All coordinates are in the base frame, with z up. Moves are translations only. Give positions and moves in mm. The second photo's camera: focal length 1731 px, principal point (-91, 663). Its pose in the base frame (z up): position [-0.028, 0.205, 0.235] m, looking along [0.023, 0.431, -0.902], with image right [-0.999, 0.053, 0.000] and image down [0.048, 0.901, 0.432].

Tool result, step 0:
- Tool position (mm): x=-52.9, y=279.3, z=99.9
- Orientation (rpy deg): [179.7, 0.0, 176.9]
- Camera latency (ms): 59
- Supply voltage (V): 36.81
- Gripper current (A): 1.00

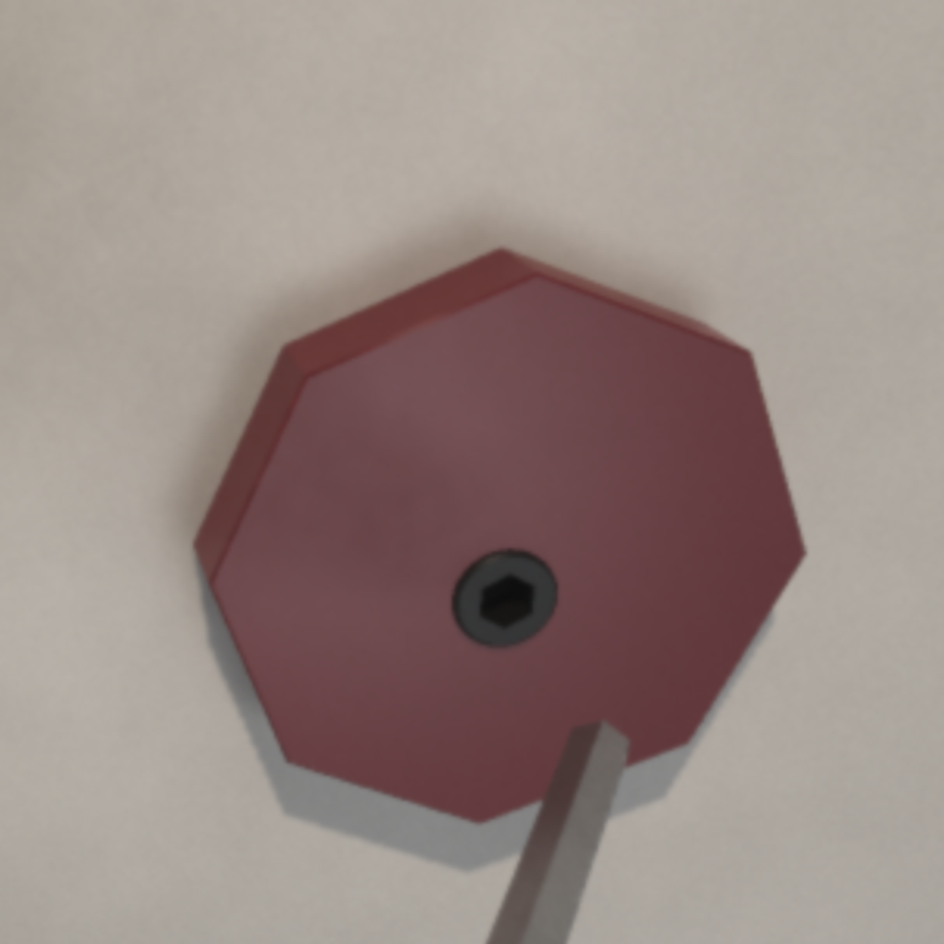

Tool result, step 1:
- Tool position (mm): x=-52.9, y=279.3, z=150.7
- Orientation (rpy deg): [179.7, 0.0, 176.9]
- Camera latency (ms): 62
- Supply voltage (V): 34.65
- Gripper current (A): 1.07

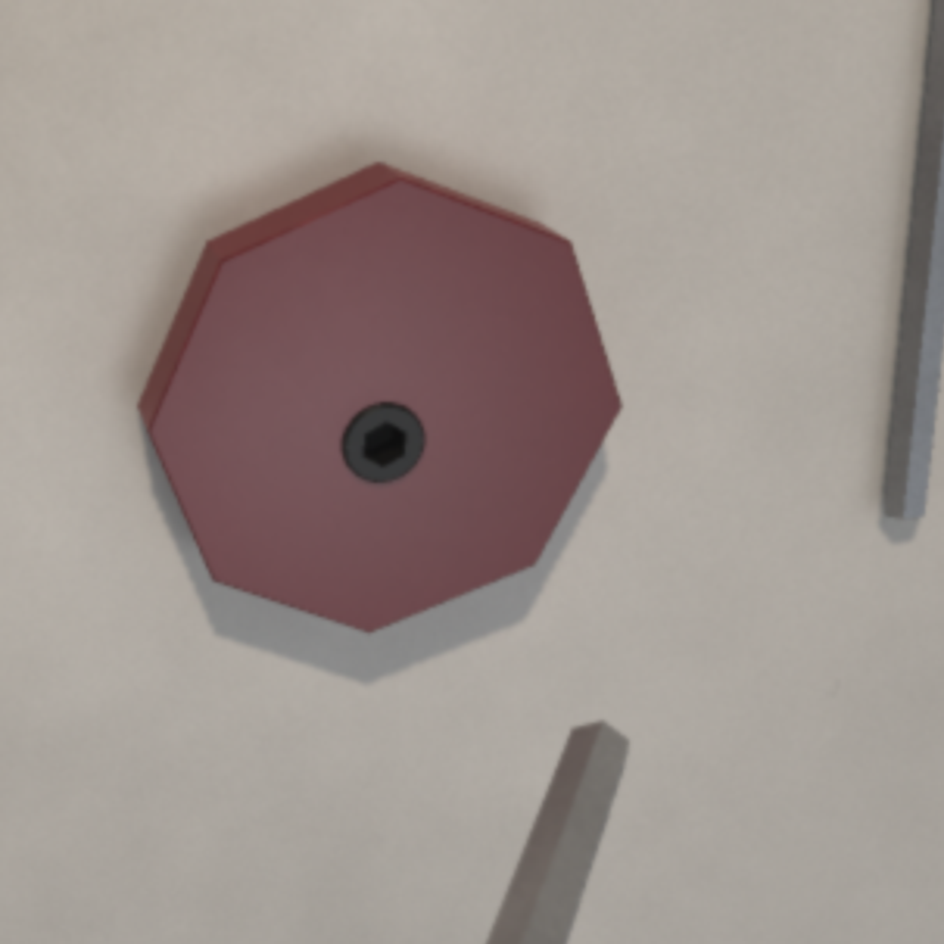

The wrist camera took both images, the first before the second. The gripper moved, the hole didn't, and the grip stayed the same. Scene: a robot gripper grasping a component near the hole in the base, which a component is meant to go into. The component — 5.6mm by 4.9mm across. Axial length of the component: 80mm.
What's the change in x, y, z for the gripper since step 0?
x=0.0, y=0.0, z=50.8
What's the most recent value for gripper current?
1.07 A
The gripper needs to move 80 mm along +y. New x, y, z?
x=-52.9, y=359.3, z=150.7
